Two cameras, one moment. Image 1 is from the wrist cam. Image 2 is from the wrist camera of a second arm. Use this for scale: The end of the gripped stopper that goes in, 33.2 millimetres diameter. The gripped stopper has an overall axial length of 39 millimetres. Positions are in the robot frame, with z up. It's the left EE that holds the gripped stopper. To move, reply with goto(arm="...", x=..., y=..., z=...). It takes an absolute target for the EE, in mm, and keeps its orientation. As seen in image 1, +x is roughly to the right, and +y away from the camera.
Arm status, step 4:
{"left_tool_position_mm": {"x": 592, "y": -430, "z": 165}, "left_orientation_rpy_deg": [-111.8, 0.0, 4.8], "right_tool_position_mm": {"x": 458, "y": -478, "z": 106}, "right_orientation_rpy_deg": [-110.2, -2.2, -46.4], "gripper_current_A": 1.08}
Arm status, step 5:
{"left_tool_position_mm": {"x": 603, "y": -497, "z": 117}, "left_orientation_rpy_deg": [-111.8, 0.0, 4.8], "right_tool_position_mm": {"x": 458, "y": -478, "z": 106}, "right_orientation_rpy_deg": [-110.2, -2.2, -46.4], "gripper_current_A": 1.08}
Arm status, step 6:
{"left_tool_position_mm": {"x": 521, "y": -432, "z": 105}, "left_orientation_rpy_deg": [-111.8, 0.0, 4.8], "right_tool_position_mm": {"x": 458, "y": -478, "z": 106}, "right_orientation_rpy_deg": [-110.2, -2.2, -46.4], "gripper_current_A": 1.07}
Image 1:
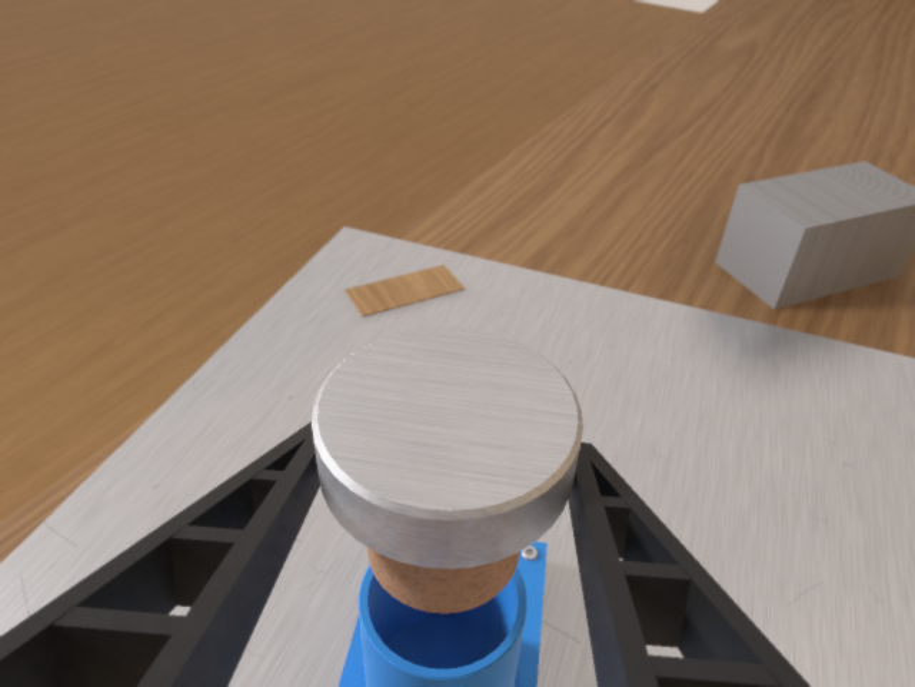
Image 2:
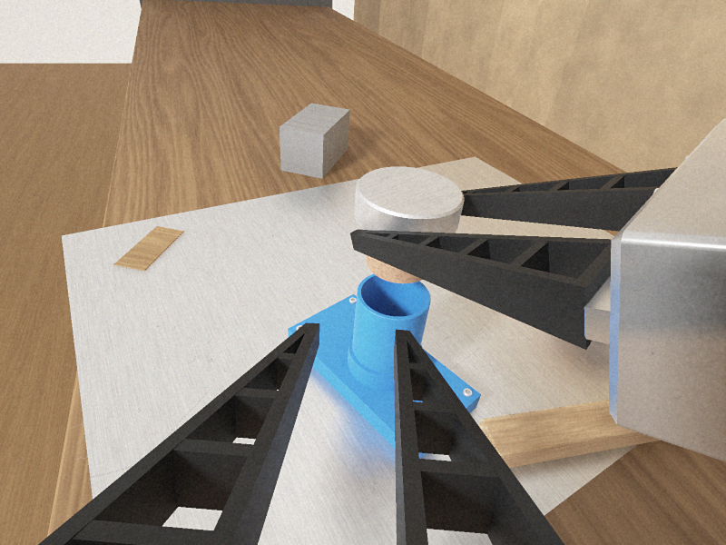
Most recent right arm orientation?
[-110.2, -2.2, -46.4]

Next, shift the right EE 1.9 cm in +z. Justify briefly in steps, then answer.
Now at {"x": 458, "y": -478, "z": 106}
Move by {"x": 0, "y": 0, "z": 19}
x: 458 + 0 = 458
y: -478 + 0 = -478
z: 106 + 19 = 125
=> goto(arm="right", x=458, y=-478, z=125)

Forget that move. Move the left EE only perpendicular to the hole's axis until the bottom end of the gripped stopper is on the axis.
goto(arm="left", x=521, y=-432, z=105)
